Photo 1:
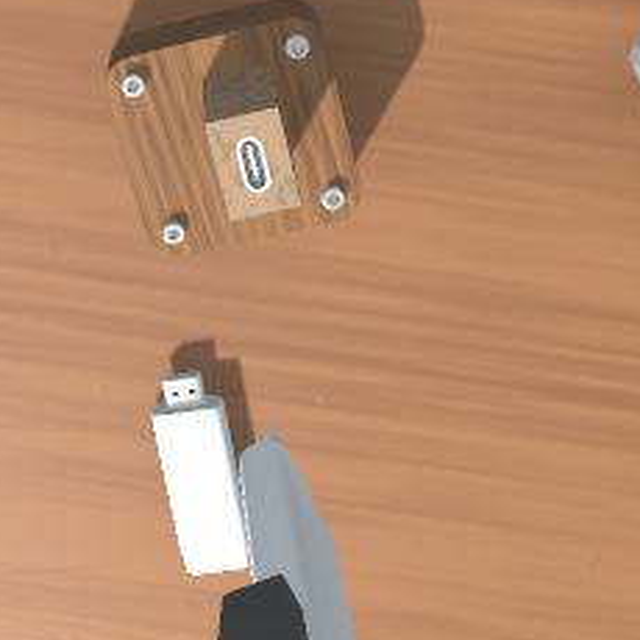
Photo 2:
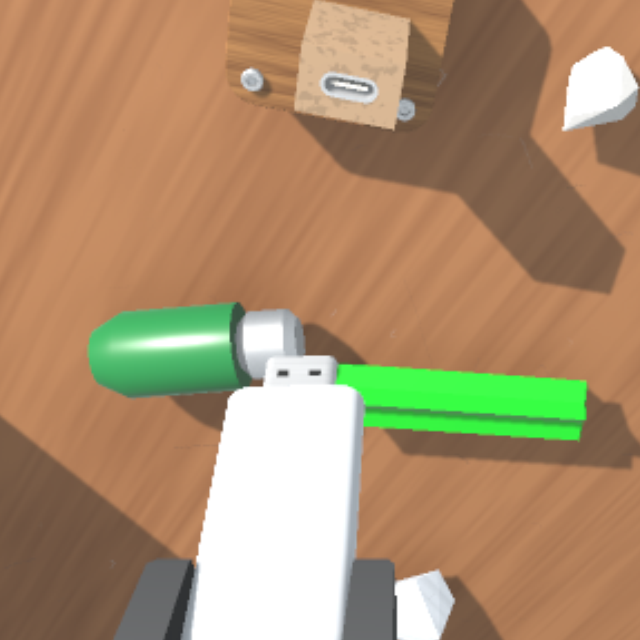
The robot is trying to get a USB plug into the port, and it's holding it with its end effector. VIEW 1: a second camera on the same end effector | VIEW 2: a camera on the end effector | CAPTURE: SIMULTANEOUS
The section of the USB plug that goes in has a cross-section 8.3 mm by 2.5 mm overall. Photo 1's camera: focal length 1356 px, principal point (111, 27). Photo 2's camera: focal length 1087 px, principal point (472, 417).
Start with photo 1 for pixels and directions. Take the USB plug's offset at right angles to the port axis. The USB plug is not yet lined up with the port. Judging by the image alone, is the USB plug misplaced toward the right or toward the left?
Toward the left
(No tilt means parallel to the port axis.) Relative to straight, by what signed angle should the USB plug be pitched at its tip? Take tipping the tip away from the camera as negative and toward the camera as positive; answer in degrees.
+2°
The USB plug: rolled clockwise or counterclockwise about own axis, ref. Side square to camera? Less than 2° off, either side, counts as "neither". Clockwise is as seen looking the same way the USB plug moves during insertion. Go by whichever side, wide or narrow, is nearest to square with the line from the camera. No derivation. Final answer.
Counterclockwise
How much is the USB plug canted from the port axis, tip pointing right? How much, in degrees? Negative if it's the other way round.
-2
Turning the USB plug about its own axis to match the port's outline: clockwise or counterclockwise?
Clockwise
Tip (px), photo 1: (279, 460)
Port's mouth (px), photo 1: (253, 165)
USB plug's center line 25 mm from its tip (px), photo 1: (305, 615)
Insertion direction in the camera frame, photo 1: [0.05, -0.30, 0.95]
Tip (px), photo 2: (302, 363)
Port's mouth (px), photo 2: (349, 87)
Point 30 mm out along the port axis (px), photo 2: (335, 165)
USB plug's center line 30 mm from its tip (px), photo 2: (277, 557)
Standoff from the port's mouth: 0.0825 m
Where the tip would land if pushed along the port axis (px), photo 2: (352, 82)
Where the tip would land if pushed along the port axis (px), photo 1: (247, 164)
